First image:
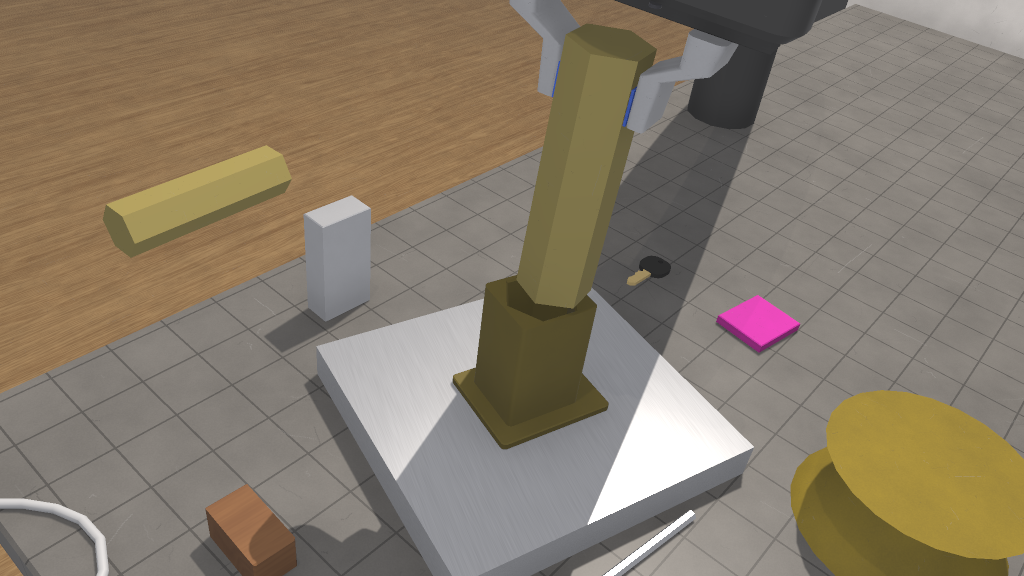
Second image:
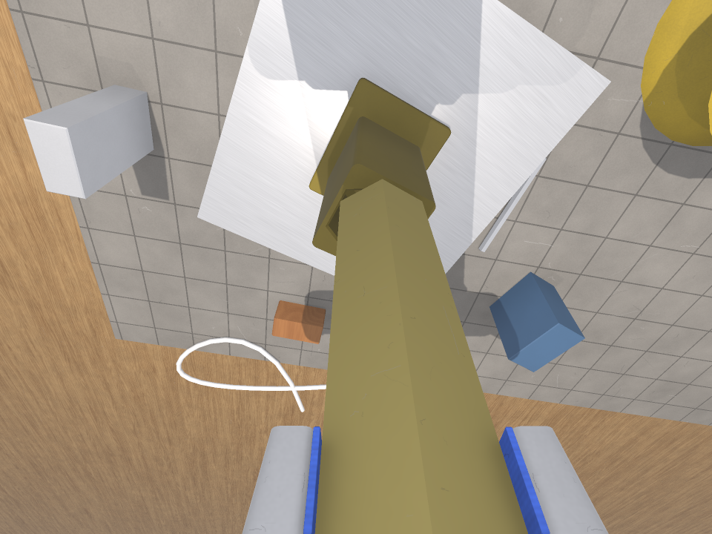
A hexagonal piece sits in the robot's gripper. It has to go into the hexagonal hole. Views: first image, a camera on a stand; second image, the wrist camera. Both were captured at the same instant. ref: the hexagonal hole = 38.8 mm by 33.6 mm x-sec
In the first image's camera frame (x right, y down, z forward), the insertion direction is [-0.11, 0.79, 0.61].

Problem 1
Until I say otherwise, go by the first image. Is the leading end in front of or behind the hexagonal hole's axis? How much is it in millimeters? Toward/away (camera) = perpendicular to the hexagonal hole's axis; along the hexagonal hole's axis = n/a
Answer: Behind, 3.3 mm
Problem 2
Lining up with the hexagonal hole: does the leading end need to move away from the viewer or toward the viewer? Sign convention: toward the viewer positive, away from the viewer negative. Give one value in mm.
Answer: 3.3
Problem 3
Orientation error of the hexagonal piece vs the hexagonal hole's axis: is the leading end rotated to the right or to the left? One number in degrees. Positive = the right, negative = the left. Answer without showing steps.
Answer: -2
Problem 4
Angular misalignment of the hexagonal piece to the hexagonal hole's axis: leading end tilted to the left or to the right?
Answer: Left
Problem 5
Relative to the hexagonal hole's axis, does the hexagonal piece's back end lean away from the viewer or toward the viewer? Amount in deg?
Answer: 0°
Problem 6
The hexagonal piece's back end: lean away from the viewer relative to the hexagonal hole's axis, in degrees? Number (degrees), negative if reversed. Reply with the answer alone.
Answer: 0
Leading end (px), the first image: (553, 285)
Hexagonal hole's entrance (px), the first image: (541, 295)
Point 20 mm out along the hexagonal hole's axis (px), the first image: (546, 263)
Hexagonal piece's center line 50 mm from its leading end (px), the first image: (573, 202)
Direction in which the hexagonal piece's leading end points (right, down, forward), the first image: [-0.15, 0.77, 0.61]
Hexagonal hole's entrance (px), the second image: (371, 225)
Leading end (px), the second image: (380, 222)
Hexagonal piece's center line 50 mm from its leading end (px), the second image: (388, 301)
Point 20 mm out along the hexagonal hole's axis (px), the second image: (371, 251)
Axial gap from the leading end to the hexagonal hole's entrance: 5.4 mm
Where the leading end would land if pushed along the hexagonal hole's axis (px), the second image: (380, 215)
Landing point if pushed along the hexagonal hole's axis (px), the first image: (552, 293)
